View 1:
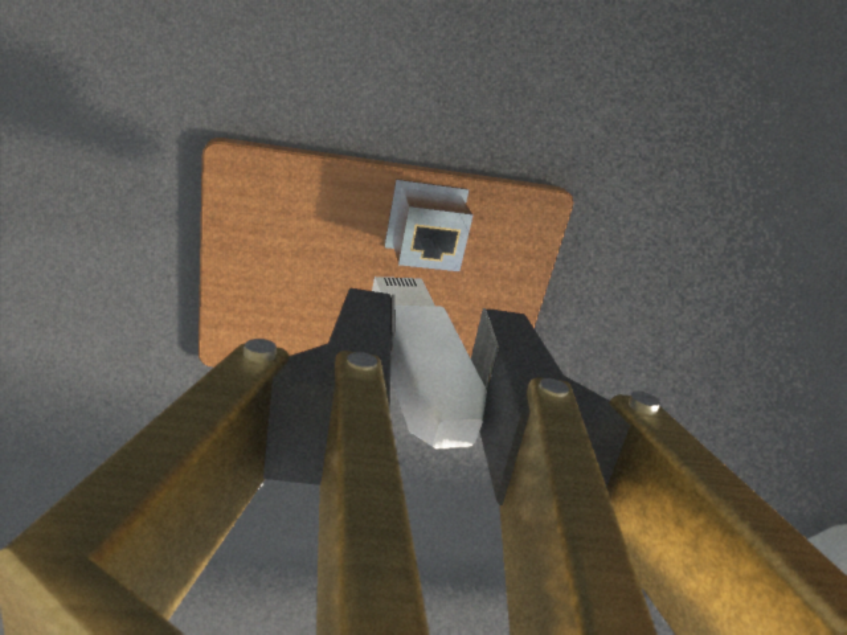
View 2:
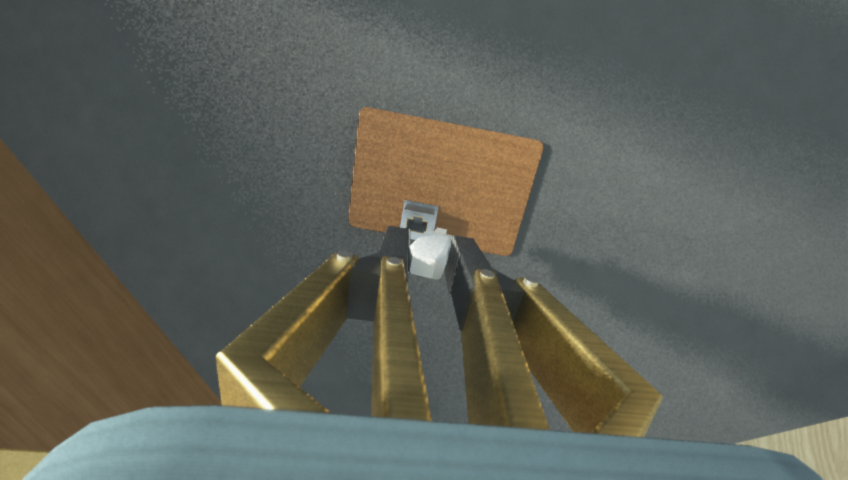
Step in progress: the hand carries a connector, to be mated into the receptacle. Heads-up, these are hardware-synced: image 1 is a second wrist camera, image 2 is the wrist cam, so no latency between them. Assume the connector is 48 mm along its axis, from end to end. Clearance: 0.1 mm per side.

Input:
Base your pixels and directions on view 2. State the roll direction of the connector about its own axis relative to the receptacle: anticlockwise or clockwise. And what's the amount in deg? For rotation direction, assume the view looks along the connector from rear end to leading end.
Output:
0 degrees
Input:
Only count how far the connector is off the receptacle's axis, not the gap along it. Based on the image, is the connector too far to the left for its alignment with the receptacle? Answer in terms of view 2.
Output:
No
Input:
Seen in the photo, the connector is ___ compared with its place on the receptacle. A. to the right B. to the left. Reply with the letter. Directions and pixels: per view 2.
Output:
A
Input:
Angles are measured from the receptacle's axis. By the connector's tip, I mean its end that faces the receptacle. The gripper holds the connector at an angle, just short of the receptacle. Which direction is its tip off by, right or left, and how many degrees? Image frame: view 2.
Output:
Right, 8 degrees
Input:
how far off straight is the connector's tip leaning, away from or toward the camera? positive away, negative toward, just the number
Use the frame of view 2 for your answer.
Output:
+5°
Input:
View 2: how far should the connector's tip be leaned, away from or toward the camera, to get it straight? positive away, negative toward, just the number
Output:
-5°
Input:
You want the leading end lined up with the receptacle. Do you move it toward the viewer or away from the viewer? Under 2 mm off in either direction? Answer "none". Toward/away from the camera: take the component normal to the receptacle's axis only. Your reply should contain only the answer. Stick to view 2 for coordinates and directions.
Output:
away
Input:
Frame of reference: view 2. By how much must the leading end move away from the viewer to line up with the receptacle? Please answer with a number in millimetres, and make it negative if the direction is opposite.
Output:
3.1
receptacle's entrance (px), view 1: [435, 240]
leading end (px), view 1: [395, 288]
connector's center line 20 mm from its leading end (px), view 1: [417, 339]
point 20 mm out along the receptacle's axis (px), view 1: [449, 271]
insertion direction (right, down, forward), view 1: [-0.16, -0.50, 0.85]
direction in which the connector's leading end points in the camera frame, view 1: [-0.27, -0.58, 0.77]
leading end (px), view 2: [440, 239]
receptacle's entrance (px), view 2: [416, 226]
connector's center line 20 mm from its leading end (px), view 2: [434, 248]
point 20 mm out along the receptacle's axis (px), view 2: [413, 236]
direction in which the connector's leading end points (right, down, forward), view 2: [0.18, -0.21, 0.96]
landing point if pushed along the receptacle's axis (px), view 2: [440, 225]
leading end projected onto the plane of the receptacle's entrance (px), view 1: [384, 245]
